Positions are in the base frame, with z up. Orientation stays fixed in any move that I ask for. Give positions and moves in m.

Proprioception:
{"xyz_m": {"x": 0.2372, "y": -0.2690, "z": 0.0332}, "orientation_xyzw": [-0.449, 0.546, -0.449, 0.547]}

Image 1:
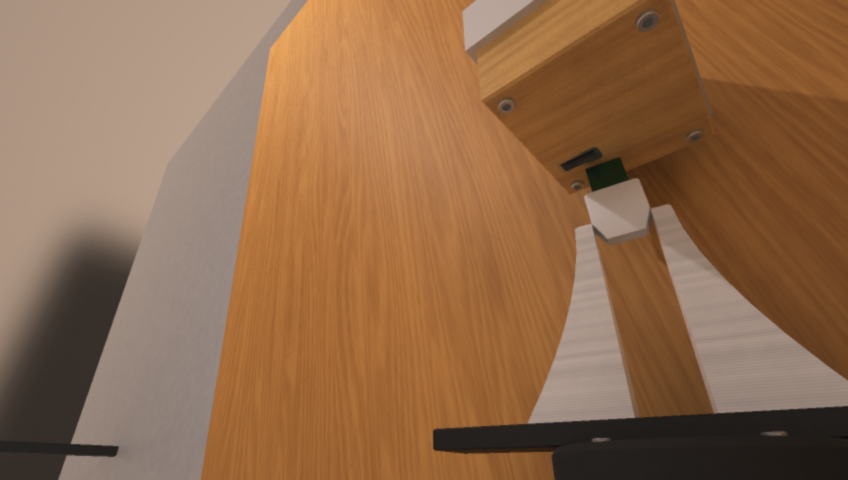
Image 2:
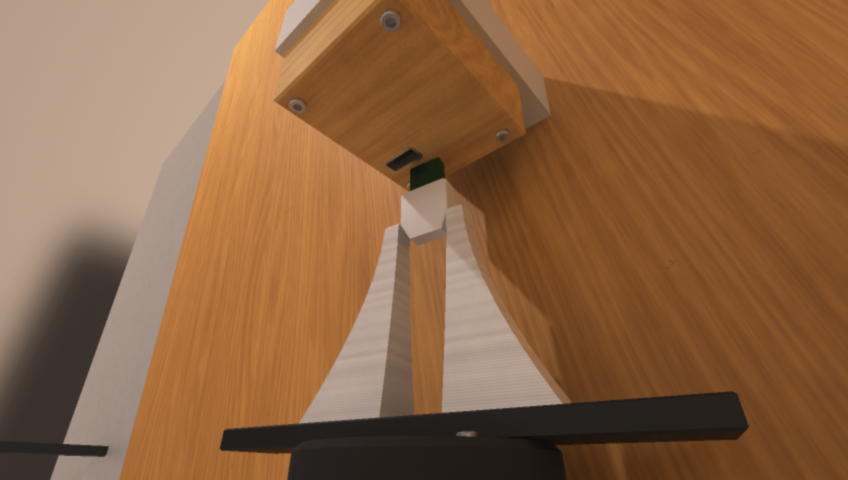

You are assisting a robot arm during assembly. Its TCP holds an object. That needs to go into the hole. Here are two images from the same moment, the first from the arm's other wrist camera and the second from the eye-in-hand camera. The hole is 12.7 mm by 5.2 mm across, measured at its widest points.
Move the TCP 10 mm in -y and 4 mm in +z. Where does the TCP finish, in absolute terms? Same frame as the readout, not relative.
{"x": 0.2372, "y": -0.2790, "z": 0.0372}
